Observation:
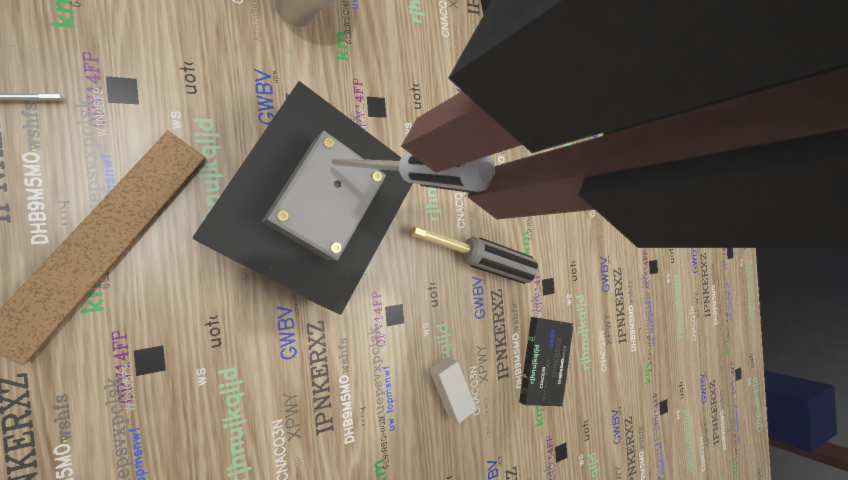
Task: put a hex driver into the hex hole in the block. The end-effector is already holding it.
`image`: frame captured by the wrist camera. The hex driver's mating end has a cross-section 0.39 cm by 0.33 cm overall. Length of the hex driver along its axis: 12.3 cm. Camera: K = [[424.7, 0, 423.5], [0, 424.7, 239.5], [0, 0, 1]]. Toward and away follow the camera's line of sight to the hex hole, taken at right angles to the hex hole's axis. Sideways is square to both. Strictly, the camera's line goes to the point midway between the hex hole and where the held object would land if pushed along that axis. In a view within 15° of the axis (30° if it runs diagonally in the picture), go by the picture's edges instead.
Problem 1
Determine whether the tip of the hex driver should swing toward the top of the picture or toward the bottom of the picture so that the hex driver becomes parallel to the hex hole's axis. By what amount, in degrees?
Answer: 12° down
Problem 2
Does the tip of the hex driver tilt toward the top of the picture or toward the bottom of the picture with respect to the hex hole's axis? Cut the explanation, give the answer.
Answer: up
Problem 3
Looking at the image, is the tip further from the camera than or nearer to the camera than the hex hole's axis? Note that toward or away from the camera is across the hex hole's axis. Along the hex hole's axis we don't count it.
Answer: nearer
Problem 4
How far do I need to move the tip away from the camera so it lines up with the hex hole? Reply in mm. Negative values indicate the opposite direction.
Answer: 1.4
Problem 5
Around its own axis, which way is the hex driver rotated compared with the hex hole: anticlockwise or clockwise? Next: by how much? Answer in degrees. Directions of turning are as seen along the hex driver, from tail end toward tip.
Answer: Unclear from this view: somewhere between 32° clockwise and 5° anticlockwise. I'd look again from closer, or from another side.
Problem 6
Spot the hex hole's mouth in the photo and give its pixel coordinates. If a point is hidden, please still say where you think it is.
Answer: (337, 184)
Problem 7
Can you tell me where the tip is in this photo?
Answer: (334, 161)
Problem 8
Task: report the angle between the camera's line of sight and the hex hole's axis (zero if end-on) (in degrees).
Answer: 19
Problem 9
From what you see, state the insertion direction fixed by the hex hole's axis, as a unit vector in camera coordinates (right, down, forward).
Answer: [-0.47, 0.02, 0.88]
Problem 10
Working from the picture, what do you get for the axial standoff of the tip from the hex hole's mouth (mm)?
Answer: 18.9
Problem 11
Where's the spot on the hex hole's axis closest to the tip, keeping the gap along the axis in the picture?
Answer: (347, 179)
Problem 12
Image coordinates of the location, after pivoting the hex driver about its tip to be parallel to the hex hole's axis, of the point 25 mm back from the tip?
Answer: (349, 152)
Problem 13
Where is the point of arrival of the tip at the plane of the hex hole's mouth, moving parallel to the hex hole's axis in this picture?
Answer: (325, 167)
